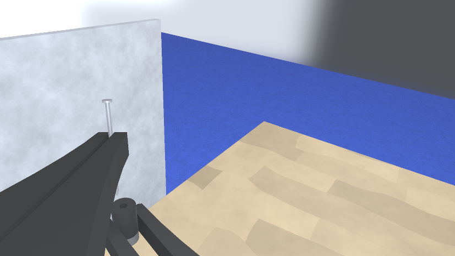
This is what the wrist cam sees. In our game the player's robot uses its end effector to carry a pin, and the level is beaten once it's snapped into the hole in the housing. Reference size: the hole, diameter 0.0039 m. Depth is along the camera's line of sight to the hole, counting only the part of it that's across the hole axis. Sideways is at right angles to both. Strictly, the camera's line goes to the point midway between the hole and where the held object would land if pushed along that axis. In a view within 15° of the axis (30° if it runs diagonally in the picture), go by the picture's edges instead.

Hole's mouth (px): (123, 205)
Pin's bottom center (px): (117, 195)
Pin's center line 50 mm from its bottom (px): (107, 102)
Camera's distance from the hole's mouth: 17.4 cm
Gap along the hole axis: 5.0 mm
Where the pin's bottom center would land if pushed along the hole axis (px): (118, 203)
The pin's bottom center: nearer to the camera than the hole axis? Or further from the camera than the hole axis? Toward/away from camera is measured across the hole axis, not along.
Further
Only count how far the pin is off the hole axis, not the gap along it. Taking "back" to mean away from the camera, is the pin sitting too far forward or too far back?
too far back
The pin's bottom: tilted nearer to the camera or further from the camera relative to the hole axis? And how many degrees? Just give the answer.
Nearer, 12°
